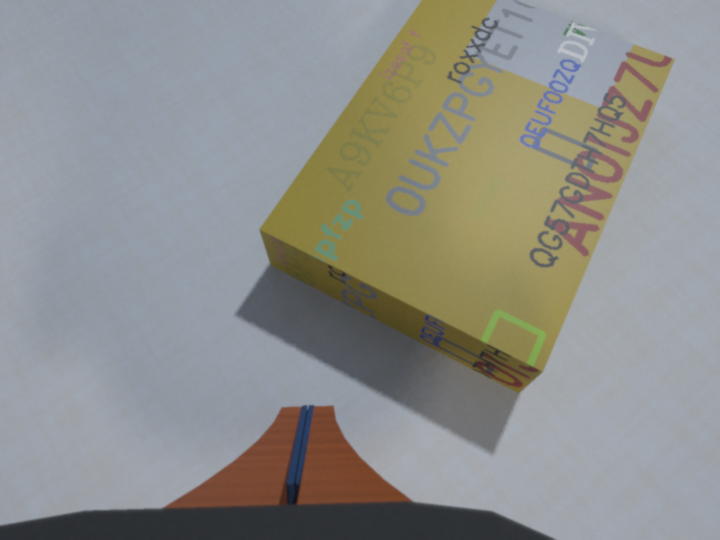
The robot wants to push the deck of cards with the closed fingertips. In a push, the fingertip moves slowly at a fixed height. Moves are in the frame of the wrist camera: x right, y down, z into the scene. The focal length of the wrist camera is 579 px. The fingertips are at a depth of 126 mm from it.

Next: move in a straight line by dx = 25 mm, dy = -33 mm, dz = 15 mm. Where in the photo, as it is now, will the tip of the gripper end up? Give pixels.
(418, 285)

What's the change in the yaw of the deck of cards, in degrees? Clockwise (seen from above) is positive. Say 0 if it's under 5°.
0
